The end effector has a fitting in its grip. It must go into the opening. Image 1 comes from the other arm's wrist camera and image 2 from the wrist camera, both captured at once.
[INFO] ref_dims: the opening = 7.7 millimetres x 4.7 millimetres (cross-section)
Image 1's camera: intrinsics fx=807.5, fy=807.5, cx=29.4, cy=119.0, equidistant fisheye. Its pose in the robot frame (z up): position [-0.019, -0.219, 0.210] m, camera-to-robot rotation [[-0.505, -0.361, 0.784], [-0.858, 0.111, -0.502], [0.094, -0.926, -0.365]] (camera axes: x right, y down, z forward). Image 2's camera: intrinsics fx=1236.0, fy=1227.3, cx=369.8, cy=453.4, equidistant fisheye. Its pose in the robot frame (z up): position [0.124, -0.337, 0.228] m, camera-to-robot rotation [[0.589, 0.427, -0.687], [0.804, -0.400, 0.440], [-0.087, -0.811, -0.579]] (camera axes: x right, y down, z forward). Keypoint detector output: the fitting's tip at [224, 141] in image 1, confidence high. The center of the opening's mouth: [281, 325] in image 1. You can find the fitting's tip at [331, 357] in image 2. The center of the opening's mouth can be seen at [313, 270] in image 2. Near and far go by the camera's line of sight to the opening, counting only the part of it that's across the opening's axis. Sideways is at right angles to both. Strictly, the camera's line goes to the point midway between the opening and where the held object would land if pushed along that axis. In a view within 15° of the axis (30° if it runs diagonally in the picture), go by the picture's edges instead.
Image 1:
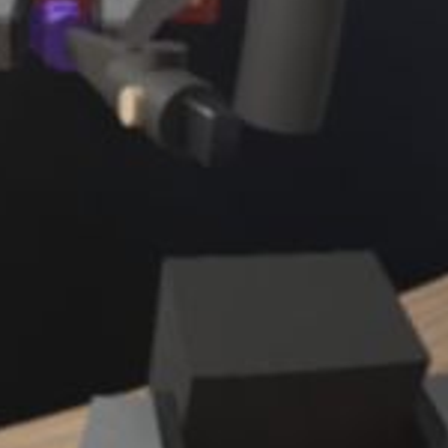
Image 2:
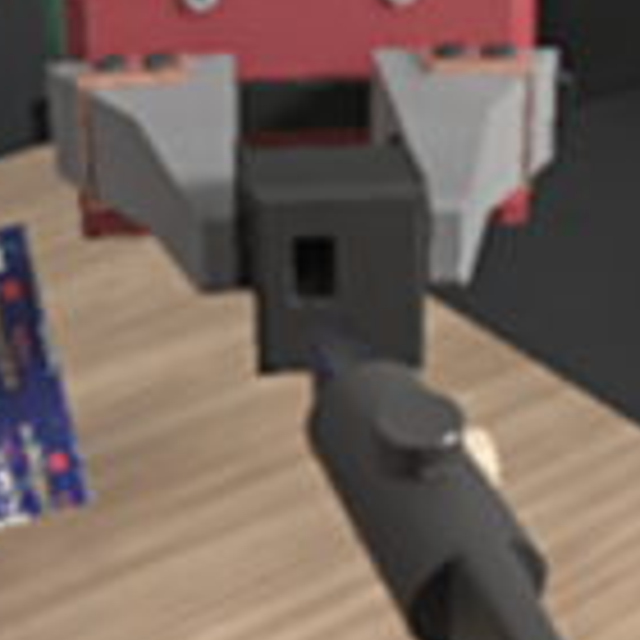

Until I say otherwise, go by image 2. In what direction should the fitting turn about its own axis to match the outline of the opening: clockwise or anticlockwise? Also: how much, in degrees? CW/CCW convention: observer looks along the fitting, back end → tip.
clockwise, 4 degrees

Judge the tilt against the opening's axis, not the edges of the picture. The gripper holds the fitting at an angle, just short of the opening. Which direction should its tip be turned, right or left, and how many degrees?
Right, 14 degrees

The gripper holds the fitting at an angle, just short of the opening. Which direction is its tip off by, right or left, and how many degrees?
Left, 14 degrees

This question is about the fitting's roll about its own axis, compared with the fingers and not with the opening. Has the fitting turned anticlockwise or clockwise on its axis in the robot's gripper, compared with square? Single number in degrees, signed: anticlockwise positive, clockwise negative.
1

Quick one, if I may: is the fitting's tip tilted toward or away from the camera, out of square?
Toward

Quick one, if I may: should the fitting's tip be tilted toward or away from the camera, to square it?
Away

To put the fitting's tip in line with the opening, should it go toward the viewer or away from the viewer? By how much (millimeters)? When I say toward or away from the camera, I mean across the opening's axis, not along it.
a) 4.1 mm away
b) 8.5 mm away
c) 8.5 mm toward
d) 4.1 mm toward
a

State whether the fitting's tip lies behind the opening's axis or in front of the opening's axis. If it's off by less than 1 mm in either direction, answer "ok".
in front
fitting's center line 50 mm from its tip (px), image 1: [93, 57]
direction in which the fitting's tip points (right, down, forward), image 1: [0.26, 0.28, -0.92]
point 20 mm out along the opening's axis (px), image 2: [325, 347]
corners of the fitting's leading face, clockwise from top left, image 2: [305, 328], [353, 317], [355, 384], [309, 395]
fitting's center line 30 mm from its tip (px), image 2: [474, 594]
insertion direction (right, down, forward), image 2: [-0.10, -0.50, 0.86]
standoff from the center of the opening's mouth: 30.5 mm
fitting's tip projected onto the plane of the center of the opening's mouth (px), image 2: [311, 235]
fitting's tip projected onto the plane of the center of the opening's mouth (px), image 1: [290, 292]

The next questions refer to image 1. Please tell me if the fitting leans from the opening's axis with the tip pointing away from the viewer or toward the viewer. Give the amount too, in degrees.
toward, 1 degree
